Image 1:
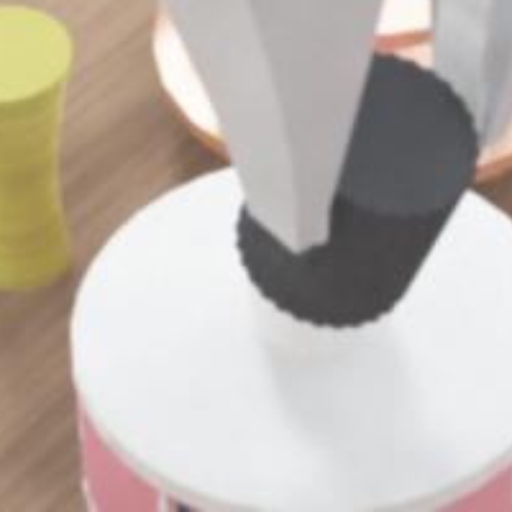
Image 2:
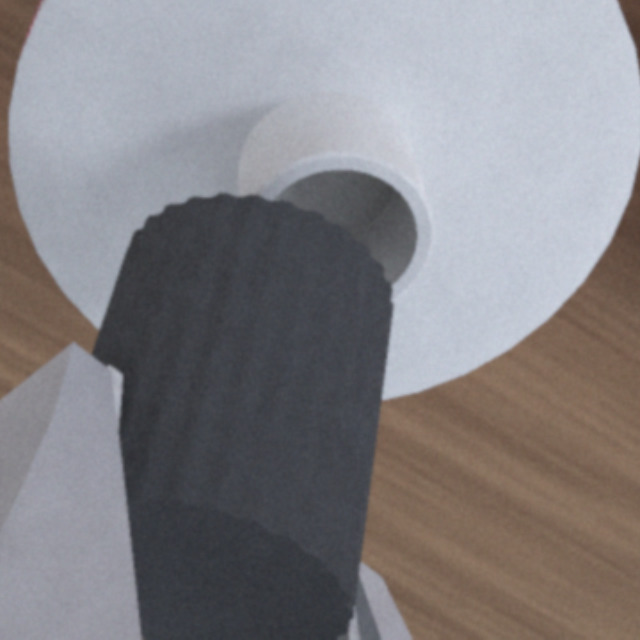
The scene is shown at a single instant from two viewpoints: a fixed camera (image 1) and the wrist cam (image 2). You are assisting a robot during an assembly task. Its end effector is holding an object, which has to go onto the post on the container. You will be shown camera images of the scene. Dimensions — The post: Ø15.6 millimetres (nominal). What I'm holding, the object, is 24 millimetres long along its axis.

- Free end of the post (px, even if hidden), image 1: (315, 235)
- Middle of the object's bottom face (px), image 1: (324, 247)
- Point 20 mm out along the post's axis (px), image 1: (311, 107)
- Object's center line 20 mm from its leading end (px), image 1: (375, 153)
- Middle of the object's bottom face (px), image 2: (257, 287)
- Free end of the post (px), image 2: (337, 239)
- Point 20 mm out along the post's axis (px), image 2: (365, 398)
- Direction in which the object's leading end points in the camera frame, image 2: [0.22, -0.67, 0.71]
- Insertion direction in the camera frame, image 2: [0.01, -0.43, 0.90]
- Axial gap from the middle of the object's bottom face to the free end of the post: 0.47 cm
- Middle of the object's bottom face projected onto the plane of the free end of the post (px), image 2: (255, 254)
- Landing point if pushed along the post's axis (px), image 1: (325, 277)

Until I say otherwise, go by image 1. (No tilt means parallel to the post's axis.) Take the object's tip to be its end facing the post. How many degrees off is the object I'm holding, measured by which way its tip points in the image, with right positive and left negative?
-17°

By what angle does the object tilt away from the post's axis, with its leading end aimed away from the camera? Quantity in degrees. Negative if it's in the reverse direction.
+14

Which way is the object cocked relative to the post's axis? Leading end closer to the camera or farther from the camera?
Farther

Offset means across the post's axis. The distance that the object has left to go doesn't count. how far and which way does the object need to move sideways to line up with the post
1.0 mm left

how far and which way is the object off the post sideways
1.0 mm right

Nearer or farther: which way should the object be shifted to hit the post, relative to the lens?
Farther

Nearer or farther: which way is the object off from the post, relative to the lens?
Nearer

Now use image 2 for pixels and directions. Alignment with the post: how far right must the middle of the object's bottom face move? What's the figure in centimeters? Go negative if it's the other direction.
+0.67
